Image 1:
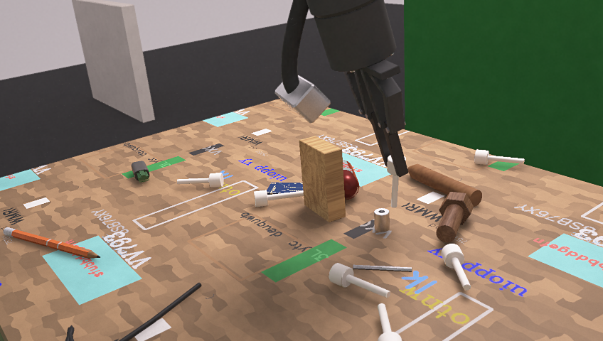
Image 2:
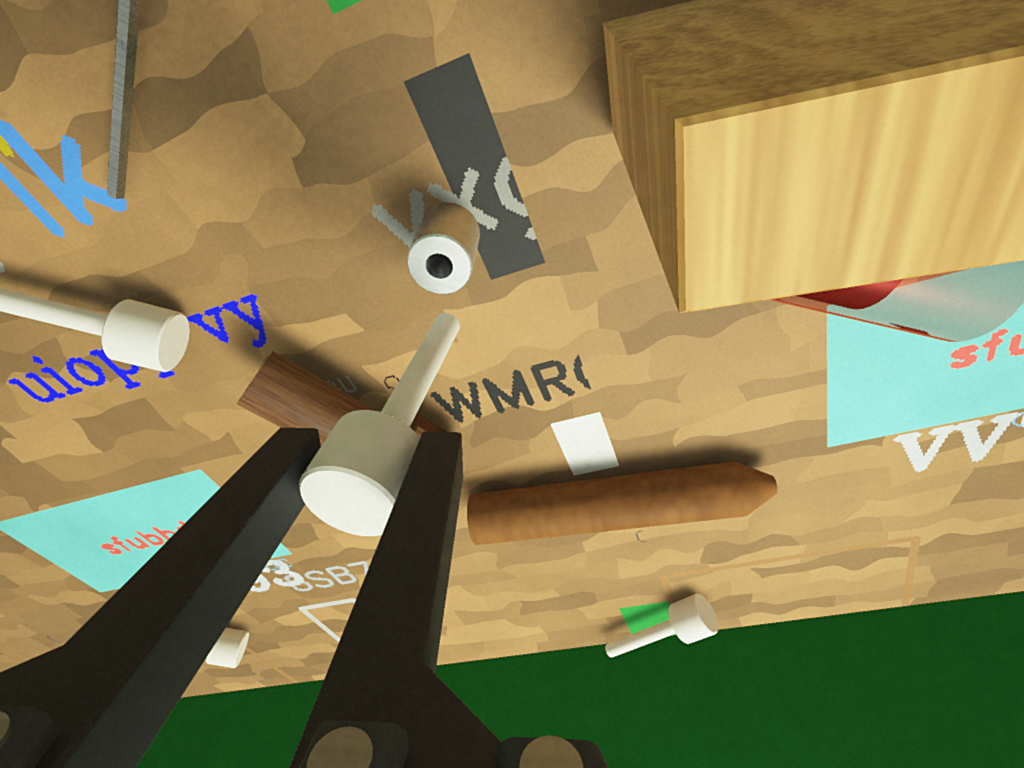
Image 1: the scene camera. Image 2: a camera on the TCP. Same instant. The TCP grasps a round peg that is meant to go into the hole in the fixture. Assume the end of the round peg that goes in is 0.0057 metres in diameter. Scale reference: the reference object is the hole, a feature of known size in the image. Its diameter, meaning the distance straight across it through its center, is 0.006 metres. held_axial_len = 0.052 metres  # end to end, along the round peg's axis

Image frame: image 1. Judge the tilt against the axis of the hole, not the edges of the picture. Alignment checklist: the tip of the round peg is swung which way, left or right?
left
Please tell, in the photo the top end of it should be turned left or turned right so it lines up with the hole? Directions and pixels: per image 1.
left
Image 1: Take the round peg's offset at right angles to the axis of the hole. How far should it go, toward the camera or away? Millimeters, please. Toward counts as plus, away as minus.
+6.3 mm
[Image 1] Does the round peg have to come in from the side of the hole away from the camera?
Yes
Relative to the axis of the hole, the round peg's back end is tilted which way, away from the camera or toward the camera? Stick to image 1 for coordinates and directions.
Toward
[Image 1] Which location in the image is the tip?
(393, 206)
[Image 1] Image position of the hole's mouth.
(381, 211)
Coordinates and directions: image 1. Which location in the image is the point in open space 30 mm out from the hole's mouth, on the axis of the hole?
(380, 182)
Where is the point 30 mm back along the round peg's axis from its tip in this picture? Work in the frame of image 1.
(395, 179)
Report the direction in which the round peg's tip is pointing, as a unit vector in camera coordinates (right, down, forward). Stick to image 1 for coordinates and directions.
[0.03, 0.85, 0.52]
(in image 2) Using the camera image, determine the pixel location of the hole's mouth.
(439, 266)
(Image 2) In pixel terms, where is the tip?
(447, 322)
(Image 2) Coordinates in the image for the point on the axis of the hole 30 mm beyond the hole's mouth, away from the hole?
(413, 347)
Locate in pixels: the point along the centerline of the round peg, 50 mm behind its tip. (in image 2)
(354, 493)
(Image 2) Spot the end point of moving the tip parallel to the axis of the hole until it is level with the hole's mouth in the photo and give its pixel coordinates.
(449, 318)
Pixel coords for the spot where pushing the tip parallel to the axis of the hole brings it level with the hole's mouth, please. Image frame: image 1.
(393, 208)
